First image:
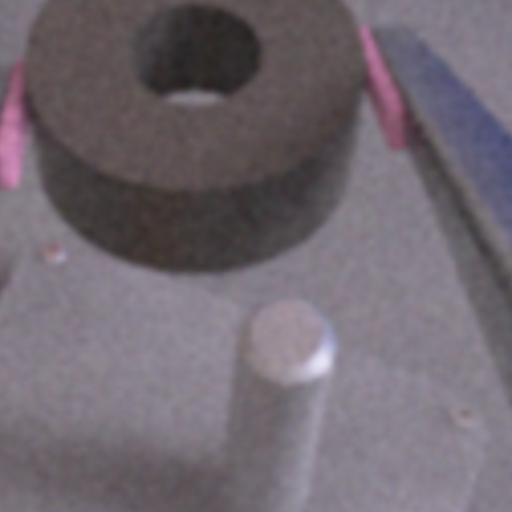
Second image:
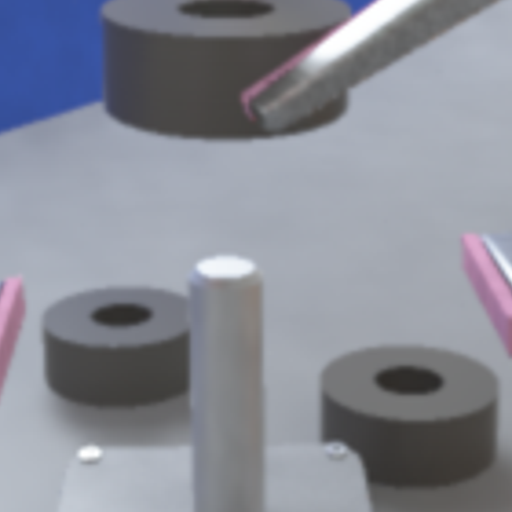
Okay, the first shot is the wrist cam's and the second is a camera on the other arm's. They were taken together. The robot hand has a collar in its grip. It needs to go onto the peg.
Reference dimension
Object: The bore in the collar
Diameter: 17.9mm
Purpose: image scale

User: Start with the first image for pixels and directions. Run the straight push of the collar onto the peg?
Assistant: Not yet. Swing the collar's tail end 2 degrees right, pivoting on its bottom. Shift the collar 17 mm right and 5 mm to the near side. Then slide it straight on.
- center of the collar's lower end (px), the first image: (194, 140)
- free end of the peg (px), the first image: (287, 332)
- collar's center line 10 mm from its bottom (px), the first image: (194, 93)
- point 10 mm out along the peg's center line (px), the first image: (293, 296)
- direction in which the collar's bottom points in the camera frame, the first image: [0.01, 0.73, 0.68]
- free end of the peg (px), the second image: (225, 267)
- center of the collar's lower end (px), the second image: (225, 105)
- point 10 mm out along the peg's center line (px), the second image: (225, 220)
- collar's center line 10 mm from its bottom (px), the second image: (226, 52)
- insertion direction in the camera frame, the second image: [0.01, 0.96, 0.27]
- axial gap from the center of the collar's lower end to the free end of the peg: 38 mm
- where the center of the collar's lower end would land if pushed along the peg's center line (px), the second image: (228, 298)
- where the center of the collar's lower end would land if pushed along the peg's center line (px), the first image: (185, 293)
